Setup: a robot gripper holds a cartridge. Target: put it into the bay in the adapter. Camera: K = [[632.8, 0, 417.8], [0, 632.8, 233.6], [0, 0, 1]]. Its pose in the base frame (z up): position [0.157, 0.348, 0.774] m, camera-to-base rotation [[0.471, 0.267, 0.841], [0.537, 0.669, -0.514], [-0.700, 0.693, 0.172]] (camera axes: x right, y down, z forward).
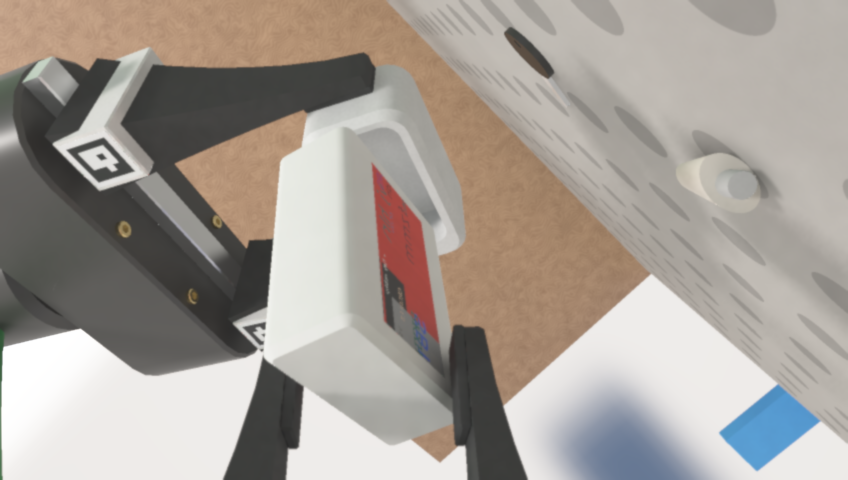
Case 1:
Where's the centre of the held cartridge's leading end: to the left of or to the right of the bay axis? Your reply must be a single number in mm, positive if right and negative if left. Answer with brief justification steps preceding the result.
Leading end at (362, 197), bay at (386, 197)
Gap along the axis ≈ 16.8 mm
Pushed straight in, it lands at (364, 153)
Its miss has a component of 23.3 px left
Scale that way ≈ 3.73 px/mm
Offset = 23.3 / 3.73 = 6.2 mm
=> -6.2

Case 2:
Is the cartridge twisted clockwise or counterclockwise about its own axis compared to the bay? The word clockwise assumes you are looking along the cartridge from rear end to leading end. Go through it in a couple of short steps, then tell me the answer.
Across its leading end, its midline runs from (334, 211) to (390, 182)
Matched to the bay, that would run from (331, 208) to (393, 186)
So it's rolled about 9° counterclockwise
=> Counterclockwise

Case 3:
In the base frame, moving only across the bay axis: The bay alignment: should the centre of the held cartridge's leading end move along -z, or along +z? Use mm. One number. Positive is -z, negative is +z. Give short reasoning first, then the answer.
Move right ≈ 6.2 mm, along [0.54, 0.52, -0.66]
Move to the far side ≈ 15.2 mm, along [0.75, 0.05, 0.66]
z: 6.2 × -0.66 + 15.2 × 0.66 = 5.9 mm
=> -5.9

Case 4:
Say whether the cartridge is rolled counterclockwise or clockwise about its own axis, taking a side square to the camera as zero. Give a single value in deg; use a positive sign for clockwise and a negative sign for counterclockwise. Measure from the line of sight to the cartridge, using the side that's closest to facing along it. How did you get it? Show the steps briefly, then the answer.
Across its leading end, its midline runs from (334, 211) to (390, 182)
Square to the camera, that would run from (328, 198) to (395, 195)
So it's rolled about 31° counterclockwise
=> -31

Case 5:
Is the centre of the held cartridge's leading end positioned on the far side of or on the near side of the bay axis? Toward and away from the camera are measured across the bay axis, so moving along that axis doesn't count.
Near side

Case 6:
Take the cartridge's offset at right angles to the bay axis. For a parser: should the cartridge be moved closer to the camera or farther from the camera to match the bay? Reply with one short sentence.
It should be moved farther from the camera.

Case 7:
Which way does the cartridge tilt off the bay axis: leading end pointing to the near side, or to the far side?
Far side

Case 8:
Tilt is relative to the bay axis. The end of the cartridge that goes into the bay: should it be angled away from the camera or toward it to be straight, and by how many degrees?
Toward the camera, 2°

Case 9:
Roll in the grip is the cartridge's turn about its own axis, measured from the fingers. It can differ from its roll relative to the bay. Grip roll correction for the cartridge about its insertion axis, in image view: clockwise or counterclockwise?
clockwise

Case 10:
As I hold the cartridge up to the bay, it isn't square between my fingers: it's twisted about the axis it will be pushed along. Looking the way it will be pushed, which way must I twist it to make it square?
Clockwise

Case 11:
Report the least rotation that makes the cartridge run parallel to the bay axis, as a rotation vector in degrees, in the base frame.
[4, 1, 2]

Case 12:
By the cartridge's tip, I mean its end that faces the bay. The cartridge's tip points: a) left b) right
a

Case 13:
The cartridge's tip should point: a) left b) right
b

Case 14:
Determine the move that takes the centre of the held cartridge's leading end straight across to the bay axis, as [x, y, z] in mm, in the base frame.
[14.8, 4.1, 5.9]

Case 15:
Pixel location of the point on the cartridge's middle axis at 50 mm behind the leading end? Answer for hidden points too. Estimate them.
(372, 374)

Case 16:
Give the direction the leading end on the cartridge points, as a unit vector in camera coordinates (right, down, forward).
[-0.10, -0.70, 0.71]

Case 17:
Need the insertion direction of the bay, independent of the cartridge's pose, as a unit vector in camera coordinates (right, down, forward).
[-0.02, -0.72, 0.69]

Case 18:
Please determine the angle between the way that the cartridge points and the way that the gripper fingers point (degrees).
10°

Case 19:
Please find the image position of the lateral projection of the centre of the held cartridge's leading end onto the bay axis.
(385, 241)

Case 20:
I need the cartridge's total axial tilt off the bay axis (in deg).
5°

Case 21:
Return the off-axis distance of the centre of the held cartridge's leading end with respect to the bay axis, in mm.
16.4 mm
